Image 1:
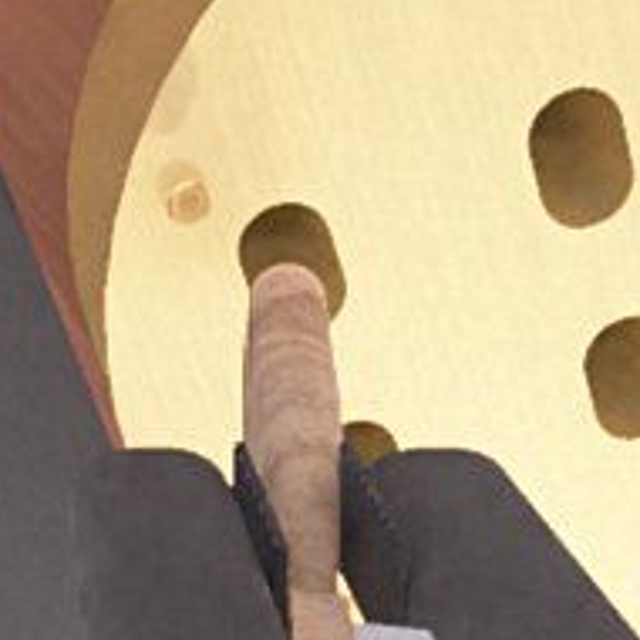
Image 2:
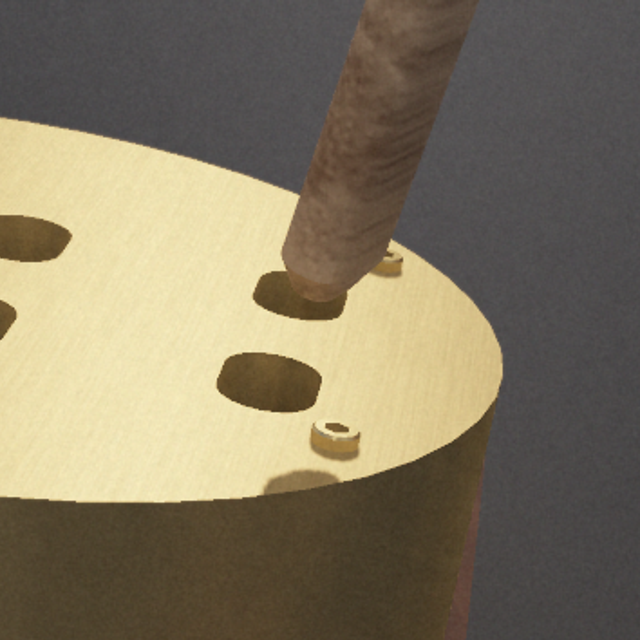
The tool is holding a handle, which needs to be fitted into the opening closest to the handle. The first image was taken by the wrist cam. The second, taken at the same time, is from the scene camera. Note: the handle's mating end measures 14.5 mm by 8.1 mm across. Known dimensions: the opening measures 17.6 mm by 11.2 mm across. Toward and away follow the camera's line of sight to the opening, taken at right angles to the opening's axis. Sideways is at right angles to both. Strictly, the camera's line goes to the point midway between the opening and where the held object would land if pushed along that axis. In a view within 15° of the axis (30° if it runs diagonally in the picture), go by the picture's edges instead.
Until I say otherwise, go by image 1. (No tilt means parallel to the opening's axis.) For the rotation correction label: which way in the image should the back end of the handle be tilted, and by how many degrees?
Right, 6.2°
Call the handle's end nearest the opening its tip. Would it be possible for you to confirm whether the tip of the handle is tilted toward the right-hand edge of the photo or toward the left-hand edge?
It is tilted toward the right-hand edge.
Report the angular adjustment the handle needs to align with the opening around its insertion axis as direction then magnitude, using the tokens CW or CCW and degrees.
CCW 25.1
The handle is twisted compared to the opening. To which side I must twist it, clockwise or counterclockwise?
Counterclockwise
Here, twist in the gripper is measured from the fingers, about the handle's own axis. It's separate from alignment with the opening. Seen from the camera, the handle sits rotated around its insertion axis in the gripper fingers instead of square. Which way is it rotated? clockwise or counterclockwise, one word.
clockwise
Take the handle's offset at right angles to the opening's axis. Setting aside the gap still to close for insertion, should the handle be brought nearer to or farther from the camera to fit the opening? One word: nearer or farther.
farther
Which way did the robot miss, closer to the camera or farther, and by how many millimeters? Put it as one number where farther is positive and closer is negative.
-2.1 mm
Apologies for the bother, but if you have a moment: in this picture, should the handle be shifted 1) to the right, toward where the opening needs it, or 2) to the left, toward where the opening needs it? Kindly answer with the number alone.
1
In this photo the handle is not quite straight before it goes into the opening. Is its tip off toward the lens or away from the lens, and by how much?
Away from the lens, 13.0°
